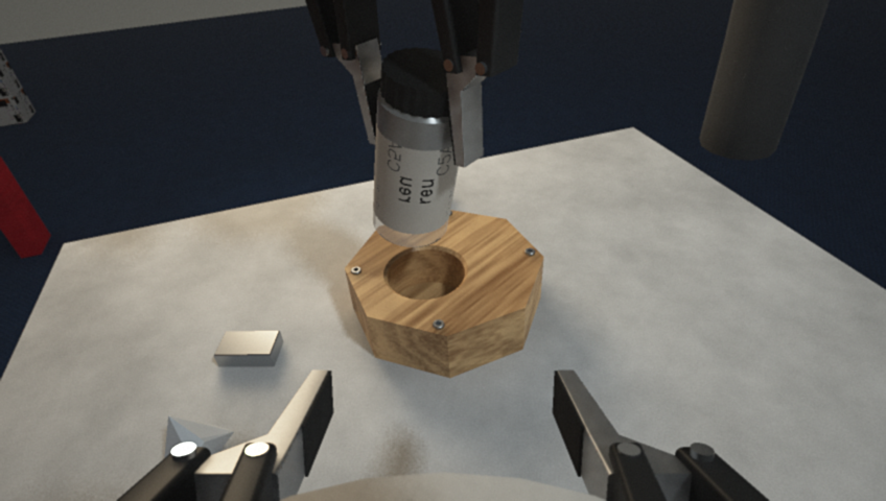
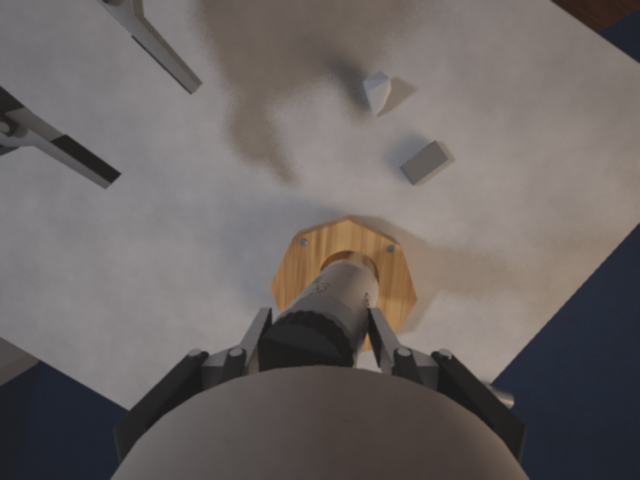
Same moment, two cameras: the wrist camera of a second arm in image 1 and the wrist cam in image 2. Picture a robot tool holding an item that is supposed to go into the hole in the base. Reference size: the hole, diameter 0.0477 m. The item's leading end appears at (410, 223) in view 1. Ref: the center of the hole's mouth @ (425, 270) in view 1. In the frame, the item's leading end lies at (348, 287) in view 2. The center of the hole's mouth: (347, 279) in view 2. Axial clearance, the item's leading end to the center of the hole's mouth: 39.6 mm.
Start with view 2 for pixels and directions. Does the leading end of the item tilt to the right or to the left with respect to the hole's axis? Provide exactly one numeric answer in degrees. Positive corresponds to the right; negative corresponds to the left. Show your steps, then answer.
Leading end at (348, 287)
50 mm back along its center line: (328, 321)
If it were straight, that would be at (350, 323)
The difference has a component of 22.3 px to the left
At about 1.93 px/mm, that's 22.3 / 1.93 = 11.6 mm
Its back end leans asin(11.6 / 50) = 13° that way, so its leading end points to the right
Final answer: 13

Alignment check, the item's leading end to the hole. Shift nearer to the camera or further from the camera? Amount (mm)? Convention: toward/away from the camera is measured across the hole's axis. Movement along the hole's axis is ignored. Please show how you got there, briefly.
View 2: leading end at (348, 287), hole at (347, 279)
View 1: leading end at (410, 223), hole at (425, 270)
Let g be the gap along the axis, d the offset away from view 2's camera, and s the offset to the right in view 2
s ≈ 0.7 mm
In view 2 it looks 5.6 mm out along the axis: 0.34 g + 0.94 d = 5.6
In view 1 it looks 26.9 mm out along the axis: 0.77 g + 0.48 d + 0.42 s = 26.9
Solving: g = 39.8 mm, d = -8.4 mm
Final answer: further, 8.4 mm
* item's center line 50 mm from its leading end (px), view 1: (418, 147)
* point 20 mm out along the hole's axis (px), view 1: (423, 244)
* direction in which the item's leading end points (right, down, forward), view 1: [-0.13, 0.69, 0.71]
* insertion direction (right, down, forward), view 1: [0.05, 0.79, 0.61]
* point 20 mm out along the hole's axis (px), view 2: (347, 288)
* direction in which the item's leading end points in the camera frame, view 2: [0.31, -0.21, 0.93]
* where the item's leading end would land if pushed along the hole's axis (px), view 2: (347, 269)
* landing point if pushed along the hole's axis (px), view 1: (416, 277)

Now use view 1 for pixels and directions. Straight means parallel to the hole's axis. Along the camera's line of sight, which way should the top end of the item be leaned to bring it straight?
Away from the camera

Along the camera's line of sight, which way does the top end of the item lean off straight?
Toward the camera

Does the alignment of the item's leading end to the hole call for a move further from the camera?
yes

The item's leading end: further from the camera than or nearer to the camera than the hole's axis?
nearer
